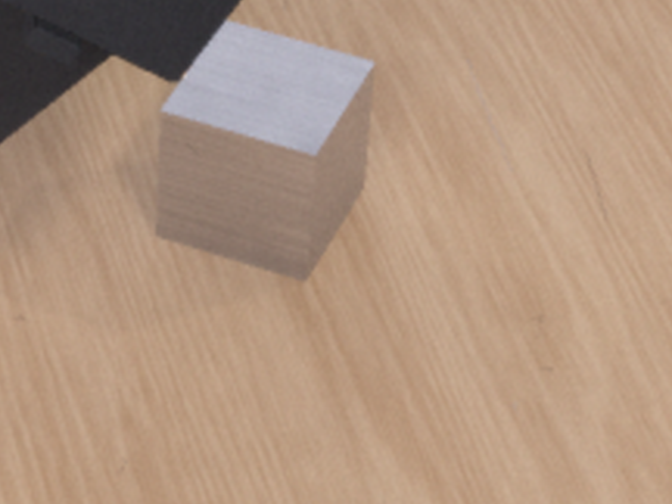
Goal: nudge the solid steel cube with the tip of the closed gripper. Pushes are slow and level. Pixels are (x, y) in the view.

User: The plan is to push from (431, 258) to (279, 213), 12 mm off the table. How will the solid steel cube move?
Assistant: It slides, and turns clockwise by about 20° (seen from above).
